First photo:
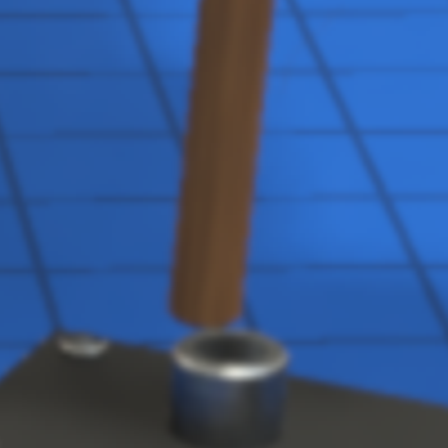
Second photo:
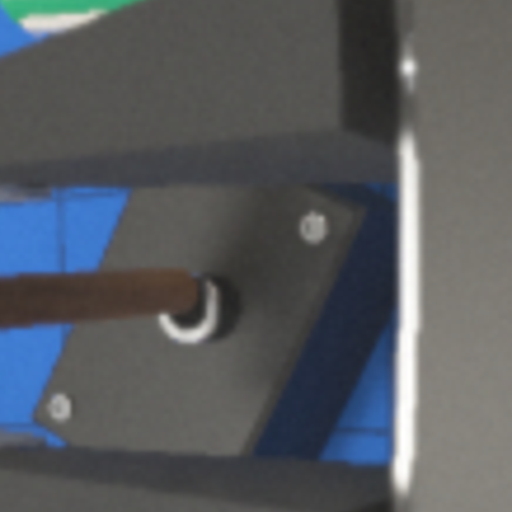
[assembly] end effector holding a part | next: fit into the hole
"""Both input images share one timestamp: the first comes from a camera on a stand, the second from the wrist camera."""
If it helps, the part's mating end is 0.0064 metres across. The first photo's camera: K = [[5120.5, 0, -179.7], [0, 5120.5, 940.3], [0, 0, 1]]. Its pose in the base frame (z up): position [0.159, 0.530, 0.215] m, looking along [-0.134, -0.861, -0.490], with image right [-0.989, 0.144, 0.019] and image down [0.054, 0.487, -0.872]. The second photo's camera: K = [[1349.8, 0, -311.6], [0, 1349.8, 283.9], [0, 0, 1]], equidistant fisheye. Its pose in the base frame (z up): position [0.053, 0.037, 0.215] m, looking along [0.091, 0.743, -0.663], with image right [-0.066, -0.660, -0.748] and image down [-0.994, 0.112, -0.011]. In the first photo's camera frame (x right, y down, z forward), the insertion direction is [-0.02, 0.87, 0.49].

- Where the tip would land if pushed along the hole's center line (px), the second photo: (188, 290)
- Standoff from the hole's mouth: 2.8 mm
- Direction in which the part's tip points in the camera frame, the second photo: [0.76, -0.03, 0.65]
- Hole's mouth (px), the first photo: (230, 349)
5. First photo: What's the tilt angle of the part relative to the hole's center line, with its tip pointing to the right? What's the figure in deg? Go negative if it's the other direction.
-2
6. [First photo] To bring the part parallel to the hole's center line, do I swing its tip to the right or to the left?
Right
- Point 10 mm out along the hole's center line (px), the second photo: (153, 308)
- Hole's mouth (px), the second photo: (186, 308)
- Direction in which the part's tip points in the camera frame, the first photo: [-0.06, 0.86, 0.50]
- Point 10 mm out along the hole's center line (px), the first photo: (237, 241)
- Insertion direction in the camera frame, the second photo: [0.75, 0.01, 0.66]
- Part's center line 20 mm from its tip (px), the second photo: (105, 295)
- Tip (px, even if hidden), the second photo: (179, 290)
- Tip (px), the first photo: (203, 317)
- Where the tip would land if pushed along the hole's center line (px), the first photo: (201, 347)
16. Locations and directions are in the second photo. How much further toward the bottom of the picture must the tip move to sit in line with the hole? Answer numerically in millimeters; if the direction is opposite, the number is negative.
+2.5
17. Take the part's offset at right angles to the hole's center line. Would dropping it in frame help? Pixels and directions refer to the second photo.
Yes
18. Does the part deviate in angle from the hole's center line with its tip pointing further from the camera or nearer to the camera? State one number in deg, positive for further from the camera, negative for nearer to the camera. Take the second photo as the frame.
-1
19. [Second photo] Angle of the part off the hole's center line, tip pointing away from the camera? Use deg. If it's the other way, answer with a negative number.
-1
